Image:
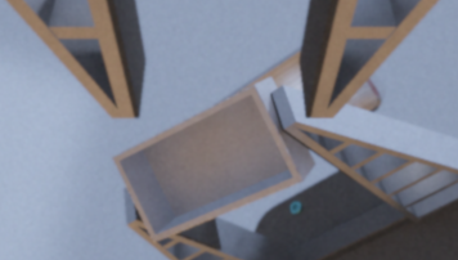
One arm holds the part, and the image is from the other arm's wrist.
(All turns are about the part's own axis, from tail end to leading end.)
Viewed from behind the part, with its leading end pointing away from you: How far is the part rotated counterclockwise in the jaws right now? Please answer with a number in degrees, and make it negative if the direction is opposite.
6.3
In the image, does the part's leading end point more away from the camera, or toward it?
Toward
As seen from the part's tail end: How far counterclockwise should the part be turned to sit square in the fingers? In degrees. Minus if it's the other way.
-6.3
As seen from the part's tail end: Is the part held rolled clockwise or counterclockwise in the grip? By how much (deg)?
6.3° counterclockwise
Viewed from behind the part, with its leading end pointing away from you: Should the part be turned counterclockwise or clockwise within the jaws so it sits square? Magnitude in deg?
6.3° clockwise
